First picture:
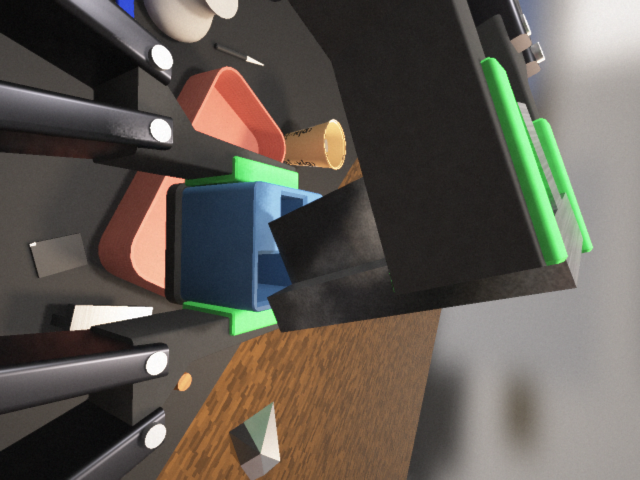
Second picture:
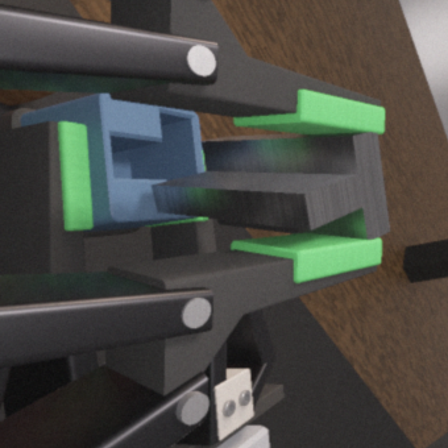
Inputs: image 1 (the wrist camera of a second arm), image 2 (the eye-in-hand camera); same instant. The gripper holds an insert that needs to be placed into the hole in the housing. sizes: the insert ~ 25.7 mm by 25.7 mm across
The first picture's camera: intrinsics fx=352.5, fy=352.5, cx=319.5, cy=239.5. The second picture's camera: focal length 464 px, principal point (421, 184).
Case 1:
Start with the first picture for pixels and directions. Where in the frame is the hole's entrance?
(293, 246)
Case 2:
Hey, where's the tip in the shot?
(296, 265)
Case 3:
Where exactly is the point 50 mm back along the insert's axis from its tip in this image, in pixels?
(491, 200)
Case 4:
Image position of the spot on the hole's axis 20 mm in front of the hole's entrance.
(354, 248)
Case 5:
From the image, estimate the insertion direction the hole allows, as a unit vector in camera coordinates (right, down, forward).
[-0.85, -0.02, 0.53]
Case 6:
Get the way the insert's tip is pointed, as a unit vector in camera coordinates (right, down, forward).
[-0.71, 0.27, 0.65]
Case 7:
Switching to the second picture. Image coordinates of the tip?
(197, 187)
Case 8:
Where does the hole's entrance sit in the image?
(161, 160)
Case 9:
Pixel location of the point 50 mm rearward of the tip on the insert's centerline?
(320, 193)
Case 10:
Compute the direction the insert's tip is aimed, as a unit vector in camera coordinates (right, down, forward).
[-0.84, -0.03, 0.54]
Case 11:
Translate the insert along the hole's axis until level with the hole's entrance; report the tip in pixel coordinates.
(177, 190)
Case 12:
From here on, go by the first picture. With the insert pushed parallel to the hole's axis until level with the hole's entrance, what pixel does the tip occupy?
(274, 263)
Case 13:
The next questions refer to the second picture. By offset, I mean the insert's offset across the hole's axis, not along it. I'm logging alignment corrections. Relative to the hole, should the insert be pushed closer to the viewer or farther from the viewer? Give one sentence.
It should be pushed closer to the viewer.
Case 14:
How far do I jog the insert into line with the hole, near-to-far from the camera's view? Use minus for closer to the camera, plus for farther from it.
-3 mm
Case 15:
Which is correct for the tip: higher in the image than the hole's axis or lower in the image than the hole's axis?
Lower
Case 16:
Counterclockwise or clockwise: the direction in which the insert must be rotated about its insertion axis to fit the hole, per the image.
clockwise
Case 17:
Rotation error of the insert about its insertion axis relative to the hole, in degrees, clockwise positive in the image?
-14
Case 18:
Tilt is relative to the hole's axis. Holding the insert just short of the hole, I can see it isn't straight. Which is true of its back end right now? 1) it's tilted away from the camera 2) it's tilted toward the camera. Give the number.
2
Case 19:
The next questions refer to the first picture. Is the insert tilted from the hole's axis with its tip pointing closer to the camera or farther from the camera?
Farther
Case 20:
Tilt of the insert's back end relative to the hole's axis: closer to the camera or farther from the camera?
Closer
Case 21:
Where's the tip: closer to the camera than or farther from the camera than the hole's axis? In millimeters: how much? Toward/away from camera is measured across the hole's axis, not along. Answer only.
Closer, 9 mm
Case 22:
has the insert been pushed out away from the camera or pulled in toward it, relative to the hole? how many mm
pulled in toward the camera, 9 mm
